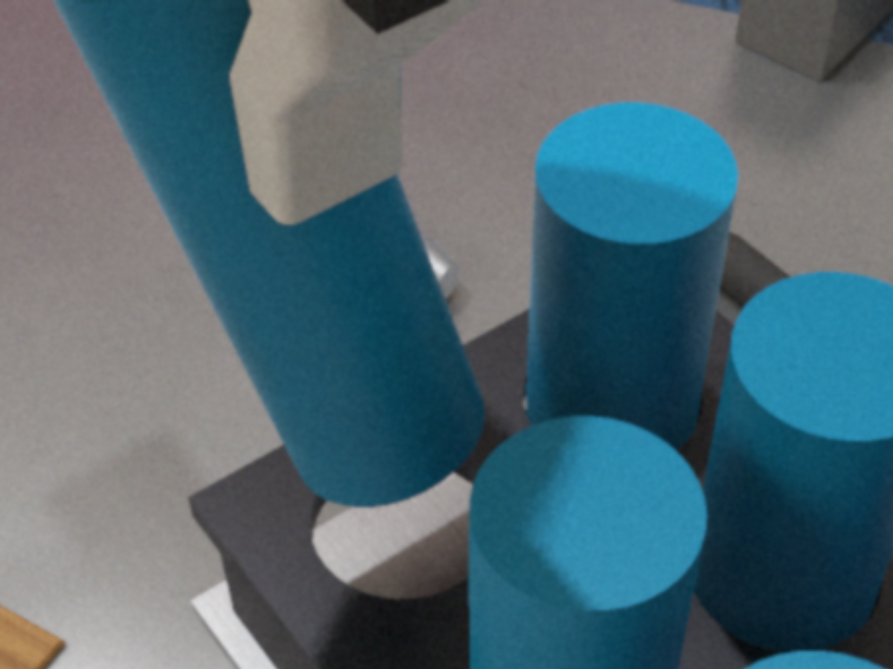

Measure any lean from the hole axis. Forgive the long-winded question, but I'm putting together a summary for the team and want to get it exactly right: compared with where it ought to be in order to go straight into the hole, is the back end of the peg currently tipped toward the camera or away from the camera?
Away
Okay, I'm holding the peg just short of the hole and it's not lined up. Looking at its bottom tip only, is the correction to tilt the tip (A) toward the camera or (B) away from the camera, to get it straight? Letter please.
B
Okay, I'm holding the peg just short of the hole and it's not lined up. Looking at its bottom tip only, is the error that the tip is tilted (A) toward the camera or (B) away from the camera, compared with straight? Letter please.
A
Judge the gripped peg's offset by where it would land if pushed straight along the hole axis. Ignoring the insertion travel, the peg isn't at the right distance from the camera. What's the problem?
It's too close to the camera.
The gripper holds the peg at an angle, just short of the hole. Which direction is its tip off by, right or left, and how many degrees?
Right, 15 degrees
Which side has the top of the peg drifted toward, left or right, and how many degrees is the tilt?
Left, 15°
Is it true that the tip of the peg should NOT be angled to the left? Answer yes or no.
no
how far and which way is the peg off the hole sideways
2 mm left
